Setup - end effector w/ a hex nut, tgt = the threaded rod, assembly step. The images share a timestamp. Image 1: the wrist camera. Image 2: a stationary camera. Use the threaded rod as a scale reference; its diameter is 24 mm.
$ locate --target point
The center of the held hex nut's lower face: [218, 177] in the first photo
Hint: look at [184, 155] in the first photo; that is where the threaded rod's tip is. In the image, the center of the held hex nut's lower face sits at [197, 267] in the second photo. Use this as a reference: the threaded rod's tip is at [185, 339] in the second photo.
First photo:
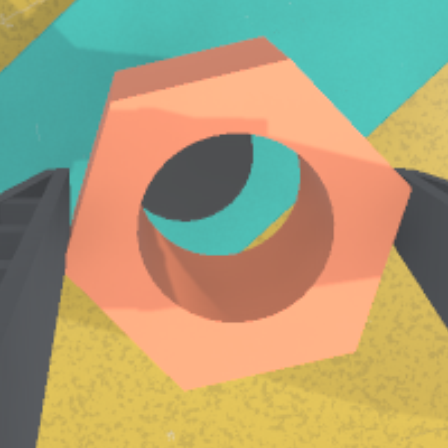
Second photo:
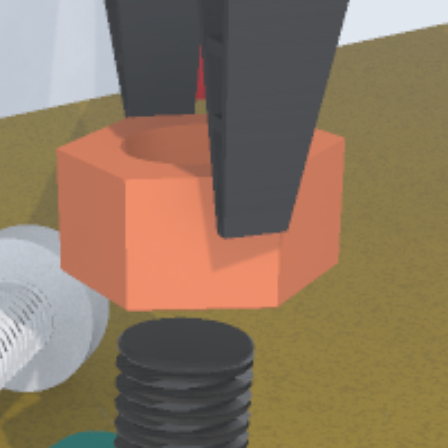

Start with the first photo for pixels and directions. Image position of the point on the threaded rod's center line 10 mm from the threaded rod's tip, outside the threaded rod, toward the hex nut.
[187, 170]
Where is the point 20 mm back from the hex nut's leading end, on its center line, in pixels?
[235, 228]
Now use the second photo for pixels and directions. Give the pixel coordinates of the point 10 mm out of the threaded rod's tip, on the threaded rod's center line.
[188, 282]
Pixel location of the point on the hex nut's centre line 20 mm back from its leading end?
[198, 145]
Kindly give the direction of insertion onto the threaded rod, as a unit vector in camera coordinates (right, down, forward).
[0.02, 0.91, 0.42]
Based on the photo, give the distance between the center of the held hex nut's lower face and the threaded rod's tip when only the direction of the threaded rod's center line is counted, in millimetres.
13.9 mm
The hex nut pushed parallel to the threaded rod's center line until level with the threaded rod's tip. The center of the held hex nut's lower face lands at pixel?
[193, 348]
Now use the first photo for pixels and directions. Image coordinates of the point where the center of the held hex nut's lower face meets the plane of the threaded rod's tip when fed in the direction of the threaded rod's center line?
[210, 155]
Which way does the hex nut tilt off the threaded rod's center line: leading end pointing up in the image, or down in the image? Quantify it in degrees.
Up, 3°
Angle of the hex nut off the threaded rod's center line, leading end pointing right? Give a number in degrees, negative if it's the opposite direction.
-1
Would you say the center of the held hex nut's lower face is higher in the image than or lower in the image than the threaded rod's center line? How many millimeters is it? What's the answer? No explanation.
0.0 mm
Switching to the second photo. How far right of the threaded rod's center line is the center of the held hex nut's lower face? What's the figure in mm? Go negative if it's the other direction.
1.4
